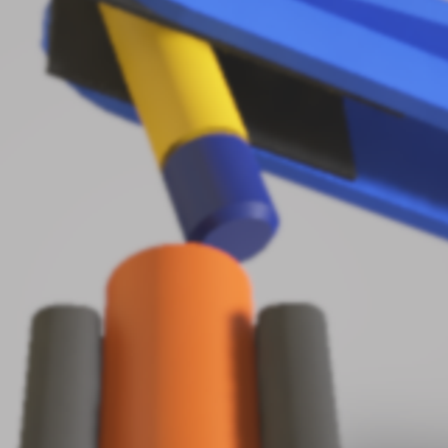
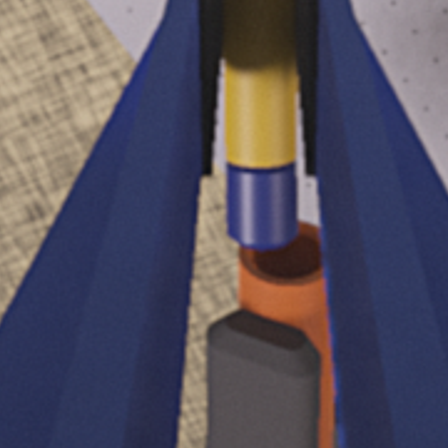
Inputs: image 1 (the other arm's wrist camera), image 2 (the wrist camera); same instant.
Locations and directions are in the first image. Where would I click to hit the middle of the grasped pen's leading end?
(236, 242)
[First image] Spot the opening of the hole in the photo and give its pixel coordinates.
(178, 295)
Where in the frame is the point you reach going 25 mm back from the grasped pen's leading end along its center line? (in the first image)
(164, 56)
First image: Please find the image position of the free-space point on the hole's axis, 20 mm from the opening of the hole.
(177, 151)
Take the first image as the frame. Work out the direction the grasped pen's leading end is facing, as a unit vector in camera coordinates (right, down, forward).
[0.28, 0.81, -0.52]
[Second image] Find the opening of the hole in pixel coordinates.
(288, 251)
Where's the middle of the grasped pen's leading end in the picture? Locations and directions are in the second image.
(262, 238)
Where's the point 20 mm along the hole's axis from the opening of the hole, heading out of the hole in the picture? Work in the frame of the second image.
(290, 120)
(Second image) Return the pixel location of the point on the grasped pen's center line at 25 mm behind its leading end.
(259, 40)
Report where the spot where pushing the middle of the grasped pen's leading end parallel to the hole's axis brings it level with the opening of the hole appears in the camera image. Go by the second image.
(262, 274)
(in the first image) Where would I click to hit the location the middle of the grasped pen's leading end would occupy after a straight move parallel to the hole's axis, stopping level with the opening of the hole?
(239, 286)
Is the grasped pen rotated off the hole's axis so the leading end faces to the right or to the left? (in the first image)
right
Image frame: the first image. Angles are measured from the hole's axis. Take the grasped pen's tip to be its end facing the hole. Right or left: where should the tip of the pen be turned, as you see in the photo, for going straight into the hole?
left
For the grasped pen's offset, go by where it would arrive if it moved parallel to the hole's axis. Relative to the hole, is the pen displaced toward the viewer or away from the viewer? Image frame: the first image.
Toward the viewer
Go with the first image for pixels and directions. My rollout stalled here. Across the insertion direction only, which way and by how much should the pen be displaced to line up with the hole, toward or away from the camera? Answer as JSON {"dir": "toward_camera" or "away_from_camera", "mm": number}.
{"dir": "away_from_camera", "mm": 1.0}
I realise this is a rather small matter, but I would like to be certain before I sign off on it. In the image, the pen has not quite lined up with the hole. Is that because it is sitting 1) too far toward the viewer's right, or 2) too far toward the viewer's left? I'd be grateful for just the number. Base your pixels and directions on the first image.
1
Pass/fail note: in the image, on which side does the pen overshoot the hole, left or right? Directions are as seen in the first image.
Right
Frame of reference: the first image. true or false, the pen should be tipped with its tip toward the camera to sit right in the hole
true
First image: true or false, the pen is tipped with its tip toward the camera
false
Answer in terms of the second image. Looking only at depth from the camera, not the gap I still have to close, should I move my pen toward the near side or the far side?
Toward the far side.
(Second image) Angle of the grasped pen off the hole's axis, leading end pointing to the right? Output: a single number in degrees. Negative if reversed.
1
